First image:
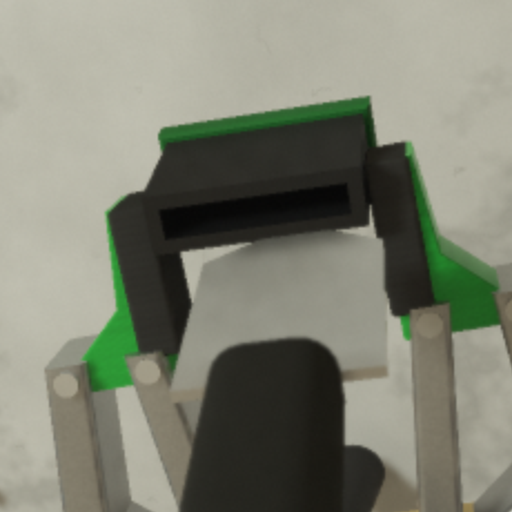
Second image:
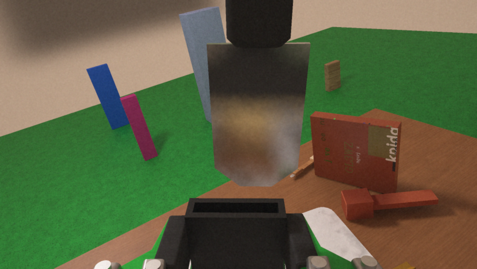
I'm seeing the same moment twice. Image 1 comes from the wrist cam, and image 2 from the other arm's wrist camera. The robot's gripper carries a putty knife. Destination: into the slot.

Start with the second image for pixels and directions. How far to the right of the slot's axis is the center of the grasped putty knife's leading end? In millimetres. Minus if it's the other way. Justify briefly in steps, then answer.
Leading end at (255, 185), slot at (235, 207)
Gap along the axis ≈ 11.1 mm
Pushed straight in, it lands at (255, 209)
Its miss has a component of 19.6 px right
Scale that way ≈ 2.69 px/mm
Offset = 19.6 / 2.69 = 7.3 mm
Answer: 7.3

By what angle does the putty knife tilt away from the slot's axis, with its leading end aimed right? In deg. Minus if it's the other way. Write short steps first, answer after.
Leading end at (255, 185)
50 mm back along its center line: (258, 39)
If it were straight, that would be at (256, 38)
The difference has a component of 1.6 px right
At about 3.69 px/mm, that's 1.6 / 3.69 = 0.4 mm
Its rear end leans asin(0.4 / 50) = 0° that way
Answer: 0

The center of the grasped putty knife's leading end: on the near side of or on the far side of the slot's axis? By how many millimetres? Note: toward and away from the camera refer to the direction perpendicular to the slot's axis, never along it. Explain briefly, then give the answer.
The second image: leading end at (255, 185), slot at (235, 207)
The first image: leading end at (295, 236), slot at (254, 211)
Let g be the gap along the axis, d the offset away from the second image's camera, and s the offset to the right in the second image
s ≈ 7.3 mm
In the second image it looks 7.2 mm out along the axis: 0.74 g + 0.67 d - 0.03 s = 7.2
In the first image it looks 2.3 mm out along the axis: 0.35 g - 0.85 d - 0.39 s = 2.3
Solving: g = 11.3 mm, d = -1.4 mm
Answer: 1.4 mm to the near side

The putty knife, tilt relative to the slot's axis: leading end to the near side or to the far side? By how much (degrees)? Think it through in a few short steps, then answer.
Leading end at (255, 185)
50 mm back along its center line: (258, 39)
If it were straight, that would be at (256, 38)
The difference has a component of 0.9 px to the near side
At about 0.73 px/mm, that's 0.9 / 0.73 = 1.2 mm
Its rear end leans asin(1.2 / 50) = 1° that way, so its leading end points to the far side
Answer: 1 deg to the far side
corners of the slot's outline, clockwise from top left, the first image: (158, 209), (346, 182), (352, 214), (165, 240)
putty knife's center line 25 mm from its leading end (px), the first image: (287, 304)
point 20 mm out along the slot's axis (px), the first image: (243, 257)
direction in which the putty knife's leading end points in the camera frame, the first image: [0.09, -0.41, 0.91]
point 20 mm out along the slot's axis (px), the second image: (234, 162)
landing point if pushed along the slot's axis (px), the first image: (299, 212)

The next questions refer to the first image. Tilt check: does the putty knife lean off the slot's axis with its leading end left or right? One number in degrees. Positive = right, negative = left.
-1
